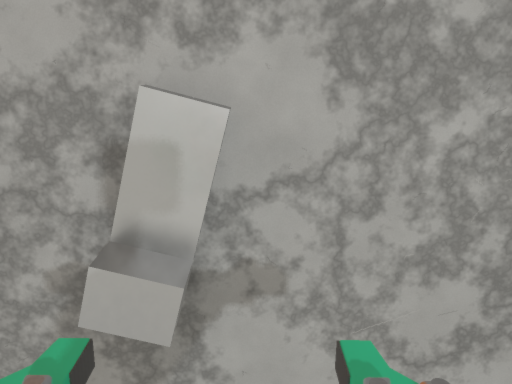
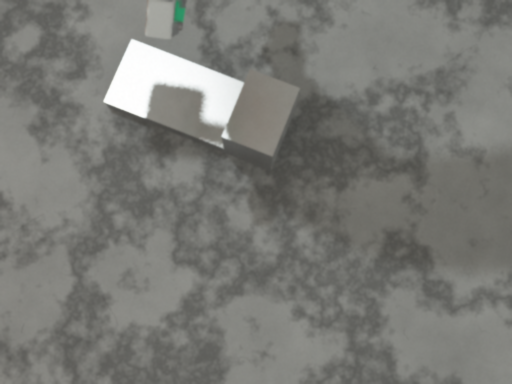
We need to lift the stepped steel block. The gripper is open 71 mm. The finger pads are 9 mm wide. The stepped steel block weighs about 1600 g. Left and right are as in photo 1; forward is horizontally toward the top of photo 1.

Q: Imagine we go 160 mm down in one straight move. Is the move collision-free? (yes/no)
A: no
